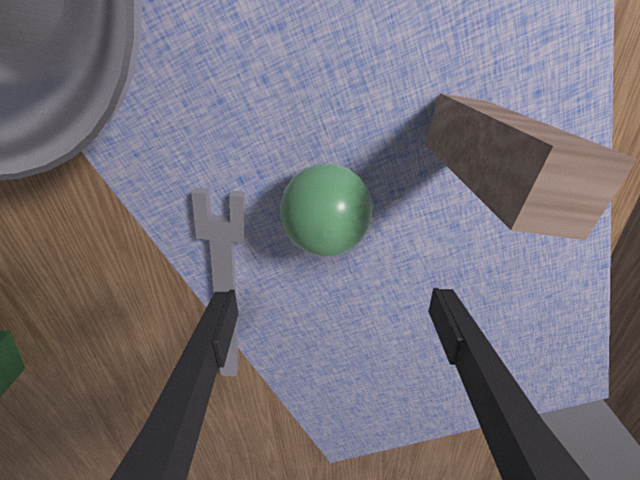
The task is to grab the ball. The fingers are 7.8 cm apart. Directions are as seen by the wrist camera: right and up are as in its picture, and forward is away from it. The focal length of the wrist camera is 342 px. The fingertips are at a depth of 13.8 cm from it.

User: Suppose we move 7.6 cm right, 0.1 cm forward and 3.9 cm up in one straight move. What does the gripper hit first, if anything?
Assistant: The tall wooden block
